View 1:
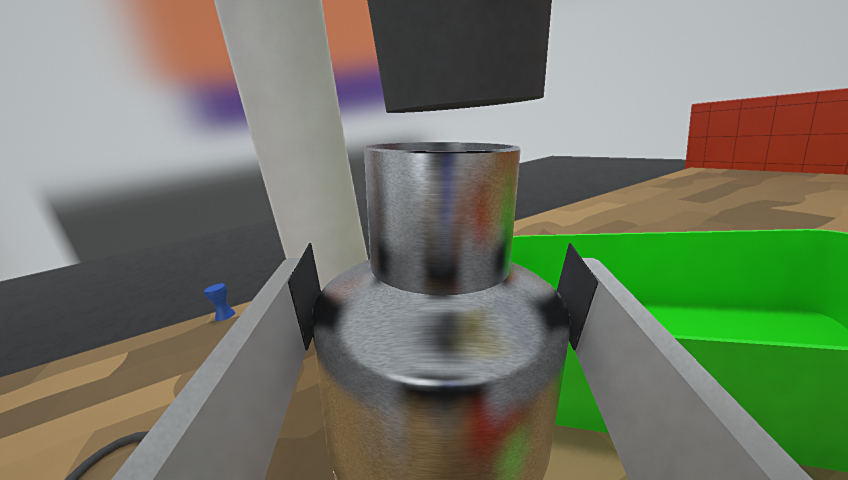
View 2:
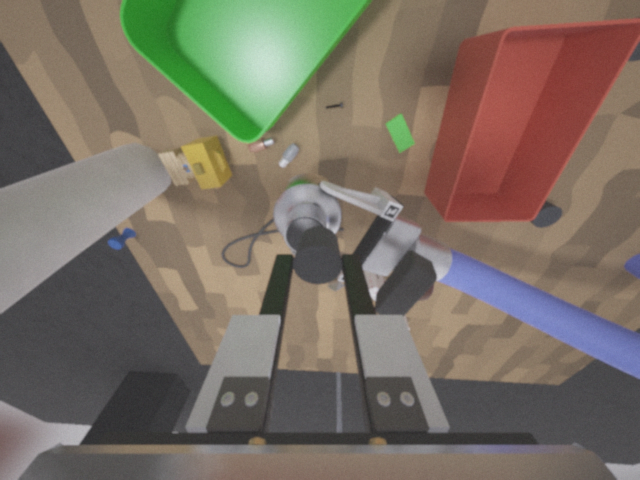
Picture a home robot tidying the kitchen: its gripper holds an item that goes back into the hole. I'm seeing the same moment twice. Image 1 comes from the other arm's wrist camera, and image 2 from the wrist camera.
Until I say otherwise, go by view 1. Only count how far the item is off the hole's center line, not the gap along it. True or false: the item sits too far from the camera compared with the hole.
False

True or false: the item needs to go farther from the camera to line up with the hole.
True

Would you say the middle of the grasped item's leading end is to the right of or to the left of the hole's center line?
Right

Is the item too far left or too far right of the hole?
right

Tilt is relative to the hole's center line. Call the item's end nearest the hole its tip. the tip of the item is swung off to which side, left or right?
right

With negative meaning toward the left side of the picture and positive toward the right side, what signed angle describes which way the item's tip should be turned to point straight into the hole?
-5°
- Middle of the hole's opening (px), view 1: [441, 145]
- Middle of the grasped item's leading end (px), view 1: [462, 105]
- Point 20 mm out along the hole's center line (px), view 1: [443, 54]
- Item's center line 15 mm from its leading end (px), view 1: [458, 23]
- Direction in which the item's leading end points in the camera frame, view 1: [0.08, 0.94, 0.32]
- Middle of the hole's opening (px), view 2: [305, 236]
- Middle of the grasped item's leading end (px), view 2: [318, 242]
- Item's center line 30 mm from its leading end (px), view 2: [317, 266]
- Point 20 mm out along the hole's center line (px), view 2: [304, 248]
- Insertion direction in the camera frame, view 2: [0.00, -0.48, 0.88]
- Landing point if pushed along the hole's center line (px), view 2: [318, 237]
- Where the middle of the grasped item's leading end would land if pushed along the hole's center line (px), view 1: [461, 148]
